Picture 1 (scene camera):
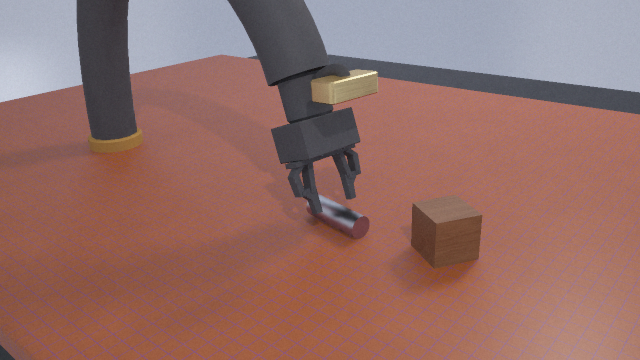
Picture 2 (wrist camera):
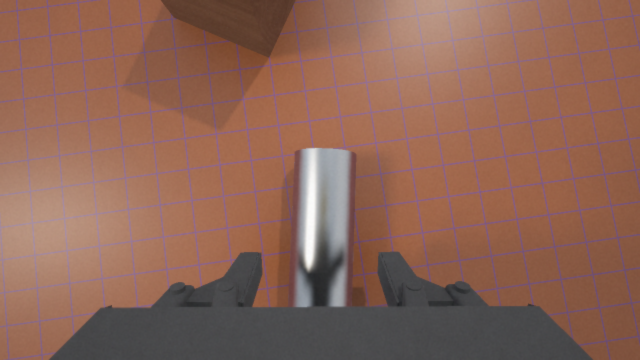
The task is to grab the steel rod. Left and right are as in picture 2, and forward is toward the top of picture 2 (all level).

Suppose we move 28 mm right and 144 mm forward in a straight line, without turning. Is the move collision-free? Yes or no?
No
